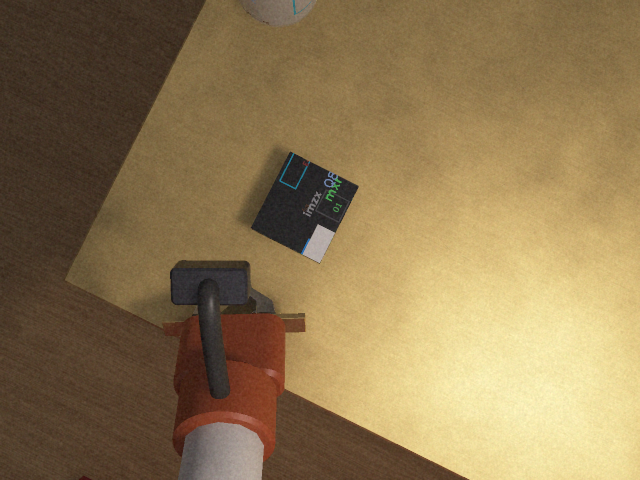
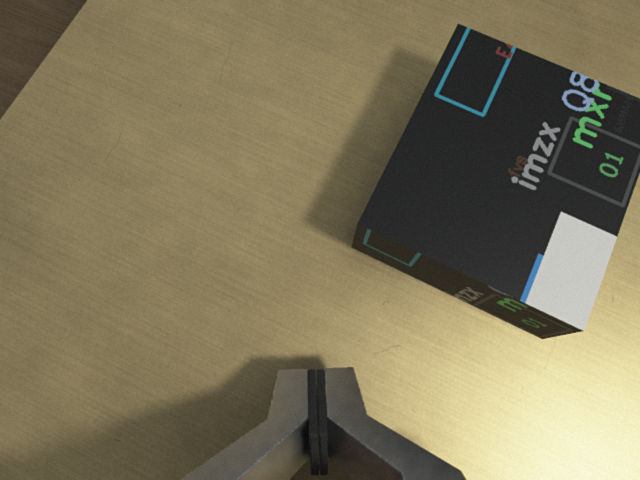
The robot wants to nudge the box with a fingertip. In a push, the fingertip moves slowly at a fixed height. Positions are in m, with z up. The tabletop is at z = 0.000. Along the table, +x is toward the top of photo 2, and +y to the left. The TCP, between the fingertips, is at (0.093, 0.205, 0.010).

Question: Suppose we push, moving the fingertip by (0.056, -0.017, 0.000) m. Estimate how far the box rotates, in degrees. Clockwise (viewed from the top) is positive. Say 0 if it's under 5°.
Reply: 19
